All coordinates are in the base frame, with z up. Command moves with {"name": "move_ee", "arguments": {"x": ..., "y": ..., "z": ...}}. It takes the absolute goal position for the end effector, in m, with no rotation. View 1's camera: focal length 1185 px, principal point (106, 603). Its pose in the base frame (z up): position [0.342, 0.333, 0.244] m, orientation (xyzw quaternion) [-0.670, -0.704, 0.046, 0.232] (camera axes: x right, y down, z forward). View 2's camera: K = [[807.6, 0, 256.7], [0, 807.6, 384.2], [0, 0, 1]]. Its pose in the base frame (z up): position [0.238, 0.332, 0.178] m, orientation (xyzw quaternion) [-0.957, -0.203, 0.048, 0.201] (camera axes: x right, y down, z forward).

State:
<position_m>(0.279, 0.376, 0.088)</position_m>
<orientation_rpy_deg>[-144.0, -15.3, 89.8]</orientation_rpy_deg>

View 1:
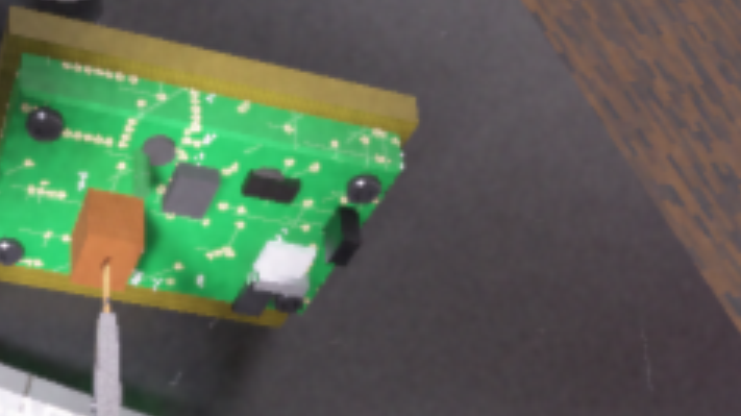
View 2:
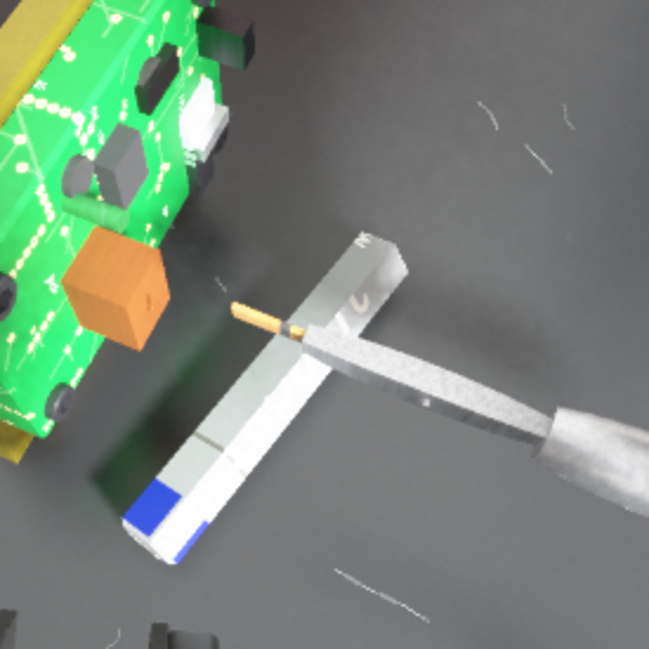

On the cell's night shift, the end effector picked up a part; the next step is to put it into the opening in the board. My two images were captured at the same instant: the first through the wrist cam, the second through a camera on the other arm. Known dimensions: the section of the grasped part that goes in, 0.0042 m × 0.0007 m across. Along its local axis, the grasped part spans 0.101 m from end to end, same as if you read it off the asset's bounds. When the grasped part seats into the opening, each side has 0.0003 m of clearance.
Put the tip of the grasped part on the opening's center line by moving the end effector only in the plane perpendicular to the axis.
{"name": "move_ee", "arguments": {"x": 0.279, "y": 0.381, "z": 0.069}}
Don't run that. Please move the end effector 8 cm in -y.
{"name": "move_ee", "arguments": {"x": 0.279, "y": 0.296, "z": 0.088}}
